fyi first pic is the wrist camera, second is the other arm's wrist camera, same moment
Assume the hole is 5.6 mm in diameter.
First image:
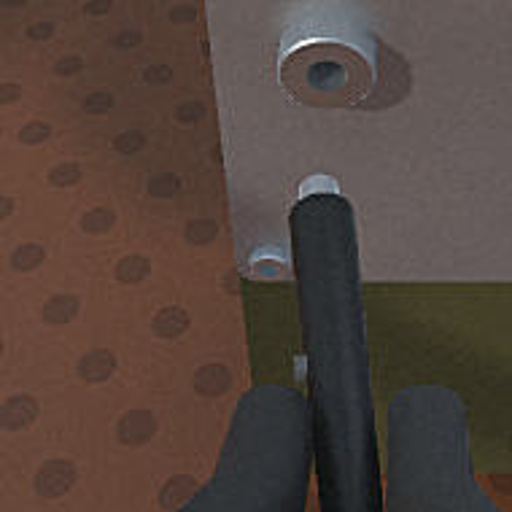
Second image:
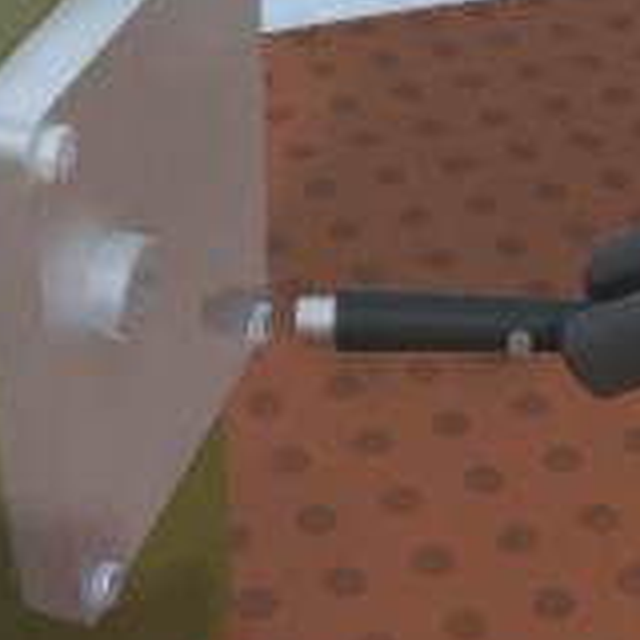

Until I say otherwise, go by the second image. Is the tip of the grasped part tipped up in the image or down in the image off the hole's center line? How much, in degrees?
Down, 11 degrees
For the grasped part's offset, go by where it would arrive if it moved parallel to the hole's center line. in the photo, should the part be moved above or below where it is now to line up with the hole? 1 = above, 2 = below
2
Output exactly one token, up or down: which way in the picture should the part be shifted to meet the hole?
down
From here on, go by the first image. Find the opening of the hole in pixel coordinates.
(326, 76)
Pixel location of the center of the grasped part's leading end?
(318, 189)
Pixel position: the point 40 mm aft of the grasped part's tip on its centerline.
(348, 480)
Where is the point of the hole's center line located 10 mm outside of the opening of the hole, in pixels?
(322, 131)
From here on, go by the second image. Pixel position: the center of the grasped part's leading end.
(300, 318)
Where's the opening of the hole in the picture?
(142, 290)
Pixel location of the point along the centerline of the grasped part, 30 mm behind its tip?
(550, 324)
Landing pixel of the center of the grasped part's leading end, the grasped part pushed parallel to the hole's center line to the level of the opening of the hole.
(142, 282)
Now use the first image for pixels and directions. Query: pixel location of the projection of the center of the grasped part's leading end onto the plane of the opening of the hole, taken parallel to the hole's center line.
(326, 69)
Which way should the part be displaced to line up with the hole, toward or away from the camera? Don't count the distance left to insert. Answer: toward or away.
away
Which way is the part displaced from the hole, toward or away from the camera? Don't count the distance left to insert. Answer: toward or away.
toward
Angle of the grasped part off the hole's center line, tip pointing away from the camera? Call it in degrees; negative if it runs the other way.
9
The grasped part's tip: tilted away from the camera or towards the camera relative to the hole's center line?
Away
